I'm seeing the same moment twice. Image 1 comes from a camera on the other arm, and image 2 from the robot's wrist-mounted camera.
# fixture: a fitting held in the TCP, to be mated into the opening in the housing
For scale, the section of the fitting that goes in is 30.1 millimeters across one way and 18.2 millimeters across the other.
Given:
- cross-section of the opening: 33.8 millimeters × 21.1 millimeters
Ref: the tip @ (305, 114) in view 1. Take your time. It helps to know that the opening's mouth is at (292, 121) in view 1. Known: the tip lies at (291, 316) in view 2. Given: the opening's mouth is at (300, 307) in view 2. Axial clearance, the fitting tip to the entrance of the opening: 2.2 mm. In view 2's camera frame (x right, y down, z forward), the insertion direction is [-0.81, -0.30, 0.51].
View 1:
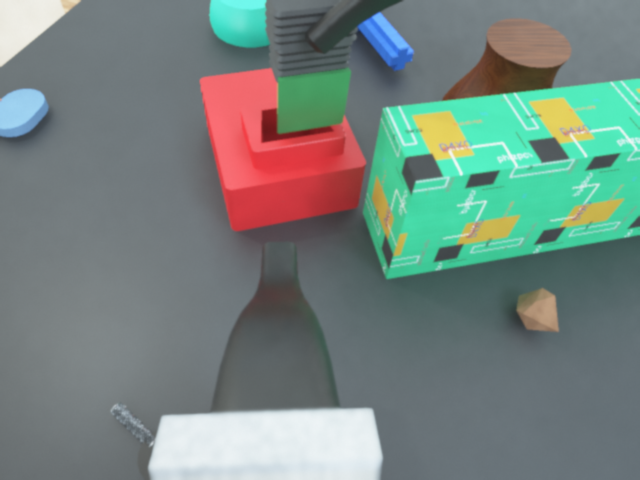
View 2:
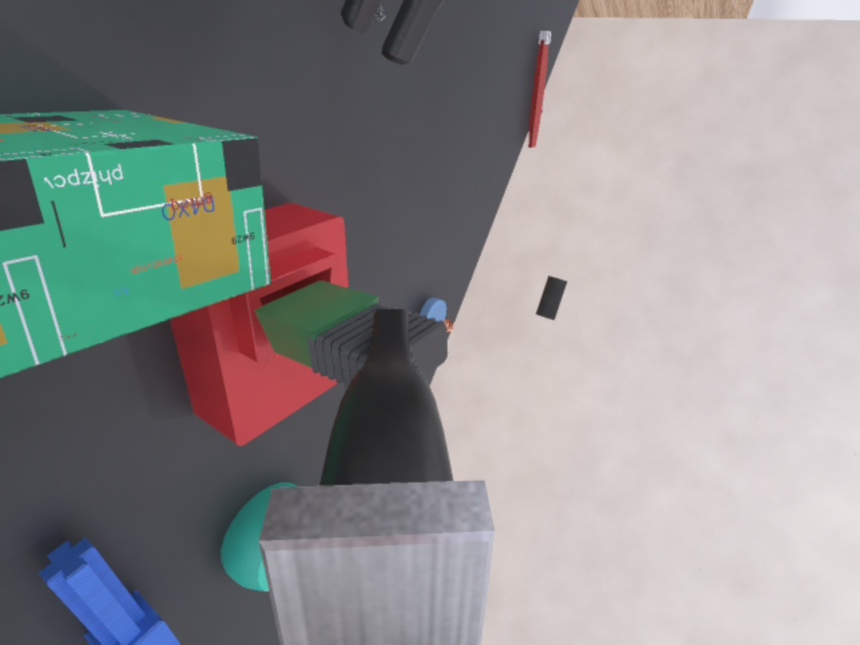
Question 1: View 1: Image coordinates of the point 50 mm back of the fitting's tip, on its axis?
(312, 16)
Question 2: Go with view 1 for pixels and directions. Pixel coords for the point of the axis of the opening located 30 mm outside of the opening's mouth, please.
(292, 64)
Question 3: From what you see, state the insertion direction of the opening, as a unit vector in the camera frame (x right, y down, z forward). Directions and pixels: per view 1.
[-0.05, 0.58, 0.81]
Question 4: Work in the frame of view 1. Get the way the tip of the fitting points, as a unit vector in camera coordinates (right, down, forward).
[-0.07, 0.51, 0.85]
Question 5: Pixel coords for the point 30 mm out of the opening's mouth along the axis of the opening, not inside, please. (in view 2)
(359, 333)
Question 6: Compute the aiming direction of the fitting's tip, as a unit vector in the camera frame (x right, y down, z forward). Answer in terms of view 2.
[-0.80, -0.23, 0.55]
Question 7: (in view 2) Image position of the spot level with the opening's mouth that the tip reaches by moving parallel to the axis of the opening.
(287, 314)
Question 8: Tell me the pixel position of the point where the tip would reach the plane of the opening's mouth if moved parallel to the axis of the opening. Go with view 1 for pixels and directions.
(305, 118)
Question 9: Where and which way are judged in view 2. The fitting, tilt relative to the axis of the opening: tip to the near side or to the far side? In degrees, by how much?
far side, 3°
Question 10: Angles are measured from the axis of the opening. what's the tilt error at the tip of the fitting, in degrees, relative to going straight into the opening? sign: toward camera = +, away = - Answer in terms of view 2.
-3°
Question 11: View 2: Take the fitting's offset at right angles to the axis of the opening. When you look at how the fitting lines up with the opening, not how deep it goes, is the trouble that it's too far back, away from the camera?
No
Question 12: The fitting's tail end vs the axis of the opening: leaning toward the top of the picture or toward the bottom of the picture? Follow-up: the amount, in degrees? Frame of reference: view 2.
up, 3°
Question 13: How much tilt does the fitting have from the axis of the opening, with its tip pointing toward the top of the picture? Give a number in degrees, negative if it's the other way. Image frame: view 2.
-3
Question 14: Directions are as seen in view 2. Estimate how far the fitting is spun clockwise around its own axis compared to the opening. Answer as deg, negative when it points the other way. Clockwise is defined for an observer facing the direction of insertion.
0
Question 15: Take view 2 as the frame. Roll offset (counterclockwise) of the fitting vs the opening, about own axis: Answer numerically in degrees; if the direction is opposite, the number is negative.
0
